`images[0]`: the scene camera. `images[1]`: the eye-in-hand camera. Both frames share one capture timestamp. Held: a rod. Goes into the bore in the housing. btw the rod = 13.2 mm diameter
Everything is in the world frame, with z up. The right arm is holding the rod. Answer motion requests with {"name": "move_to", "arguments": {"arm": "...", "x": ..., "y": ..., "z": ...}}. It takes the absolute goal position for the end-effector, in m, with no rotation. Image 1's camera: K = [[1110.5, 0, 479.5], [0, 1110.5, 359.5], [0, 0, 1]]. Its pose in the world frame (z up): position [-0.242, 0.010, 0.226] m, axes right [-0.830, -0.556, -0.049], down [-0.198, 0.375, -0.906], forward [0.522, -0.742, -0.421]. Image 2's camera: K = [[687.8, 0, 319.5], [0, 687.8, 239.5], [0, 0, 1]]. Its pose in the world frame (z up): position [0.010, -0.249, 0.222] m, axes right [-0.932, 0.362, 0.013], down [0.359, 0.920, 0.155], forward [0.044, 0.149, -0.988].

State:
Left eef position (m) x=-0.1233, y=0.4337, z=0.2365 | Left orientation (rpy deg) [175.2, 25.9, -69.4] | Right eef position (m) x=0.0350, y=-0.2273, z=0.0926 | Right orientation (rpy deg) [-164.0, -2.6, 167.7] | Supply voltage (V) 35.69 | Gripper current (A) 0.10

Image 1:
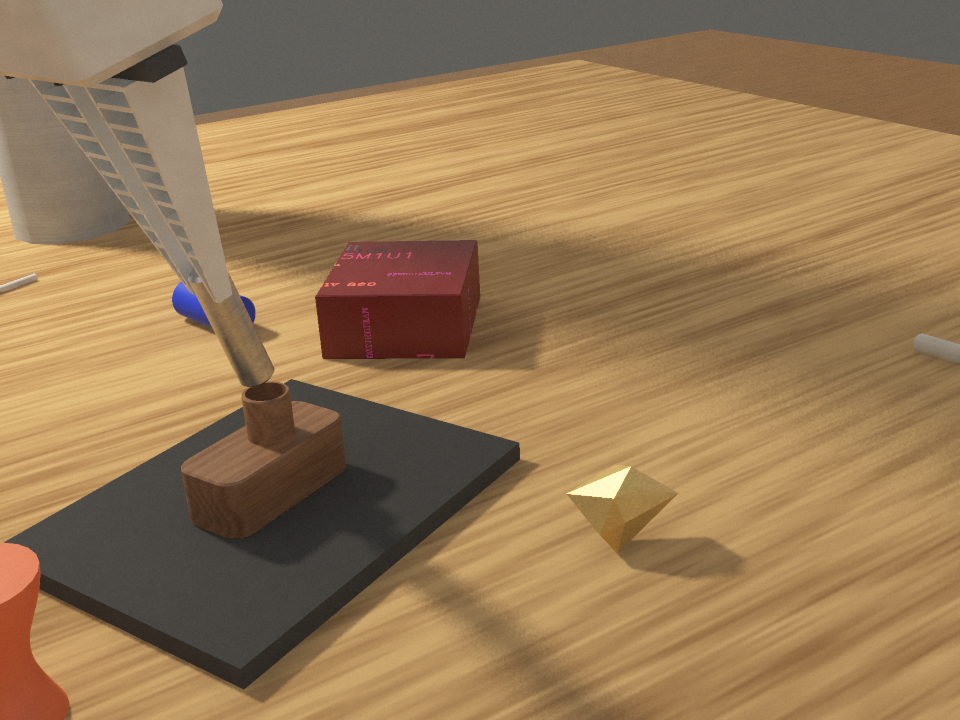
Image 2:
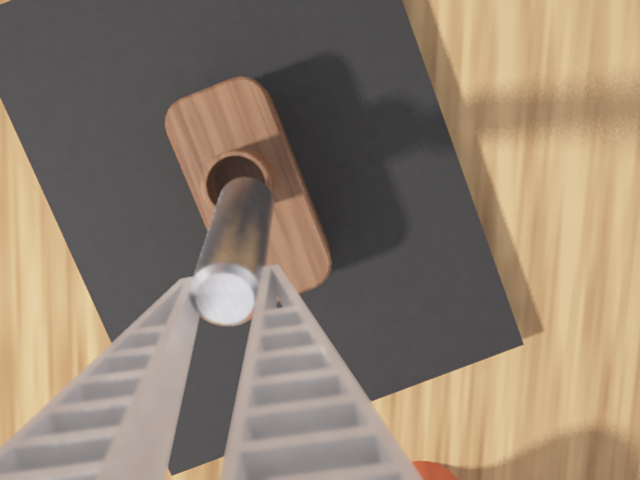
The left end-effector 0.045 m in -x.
{"name": "move_to", "arguments": {"arm": "left", "x": -0.1683, "y": 0.4337, "z": 0.2365}}
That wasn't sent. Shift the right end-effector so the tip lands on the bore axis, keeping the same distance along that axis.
{"name": "move_to", "arguments": {"arm": "right", "x": 0.0371, "y": -0.2315, "z": 0.0926}}
